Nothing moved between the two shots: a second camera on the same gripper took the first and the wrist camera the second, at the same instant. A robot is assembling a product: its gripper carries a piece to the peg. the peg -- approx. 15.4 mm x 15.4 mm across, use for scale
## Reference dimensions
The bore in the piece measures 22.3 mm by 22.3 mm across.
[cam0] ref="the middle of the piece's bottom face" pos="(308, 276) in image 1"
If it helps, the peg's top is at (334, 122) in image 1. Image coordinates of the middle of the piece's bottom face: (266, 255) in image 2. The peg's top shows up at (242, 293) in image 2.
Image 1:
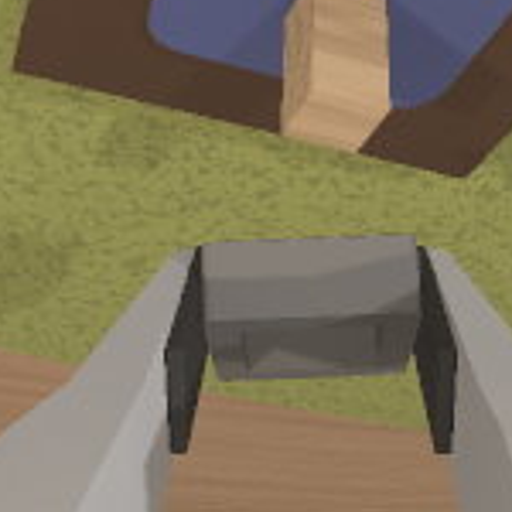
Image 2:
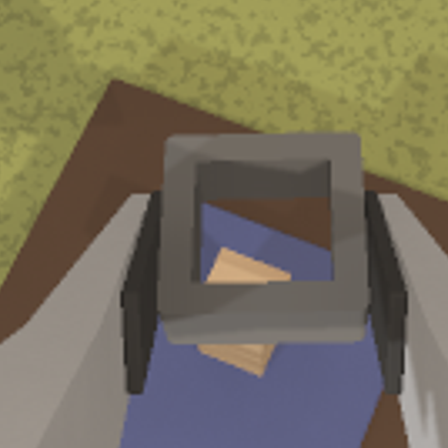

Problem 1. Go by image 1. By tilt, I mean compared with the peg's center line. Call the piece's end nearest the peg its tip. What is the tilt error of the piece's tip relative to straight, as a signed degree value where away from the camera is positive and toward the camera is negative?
-6°
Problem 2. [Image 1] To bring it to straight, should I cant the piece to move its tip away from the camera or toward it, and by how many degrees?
Tip away from the camera, 6°
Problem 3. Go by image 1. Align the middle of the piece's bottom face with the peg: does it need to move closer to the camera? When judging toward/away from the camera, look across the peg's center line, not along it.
no
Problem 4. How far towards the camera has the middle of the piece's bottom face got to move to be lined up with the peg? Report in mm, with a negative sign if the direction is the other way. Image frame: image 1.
-4.7
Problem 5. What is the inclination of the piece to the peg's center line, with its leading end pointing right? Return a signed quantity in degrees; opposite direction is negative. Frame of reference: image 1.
-3
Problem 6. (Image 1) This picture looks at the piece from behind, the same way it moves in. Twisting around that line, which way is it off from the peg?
Counterclockwise.
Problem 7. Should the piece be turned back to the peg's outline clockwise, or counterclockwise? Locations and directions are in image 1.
clockwise
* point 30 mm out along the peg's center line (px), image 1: (335, 265)
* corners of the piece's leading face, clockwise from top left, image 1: (200, 241), (416, 232), (400, 305), (217, 313)
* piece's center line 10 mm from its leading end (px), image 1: (311, 333)
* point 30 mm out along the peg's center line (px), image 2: (240, 239)
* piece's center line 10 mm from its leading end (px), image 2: (263, 227)
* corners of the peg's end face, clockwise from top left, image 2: (222, 247), (291, 274), (262, 341), (192, 312)
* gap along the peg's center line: 34.6 mm
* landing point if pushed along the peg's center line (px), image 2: (264, 315)
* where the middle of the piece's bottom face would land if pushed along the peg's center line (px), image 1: (311, 107)
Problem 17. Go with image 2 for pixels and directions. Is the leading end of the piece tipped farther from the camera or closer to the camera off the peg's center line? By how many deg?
6 degrees closer
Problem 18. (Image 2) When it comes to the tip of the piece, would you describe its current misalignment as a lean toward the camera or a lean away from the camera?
Toward
